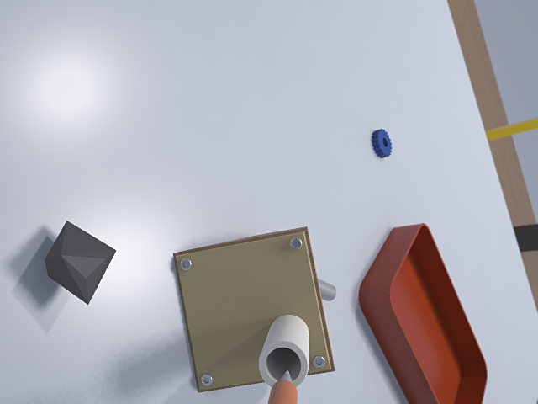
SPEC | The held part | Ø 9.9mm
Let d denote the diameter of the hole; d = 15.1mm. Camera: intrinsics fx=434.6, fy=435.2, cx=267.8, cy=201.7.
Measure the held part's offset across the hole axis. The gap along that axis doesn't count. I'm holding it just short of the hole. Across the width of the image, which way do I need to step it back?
To the left.

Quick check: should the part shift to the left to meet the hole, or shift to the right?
It should shift to the left.

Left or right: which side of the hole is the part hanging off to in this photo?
right

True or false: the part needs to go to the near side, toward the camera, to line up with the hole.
True

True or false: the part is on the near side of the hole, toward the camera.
False

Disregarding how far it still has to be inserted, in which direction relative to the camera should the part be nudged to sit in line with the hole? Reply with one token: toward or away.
toward
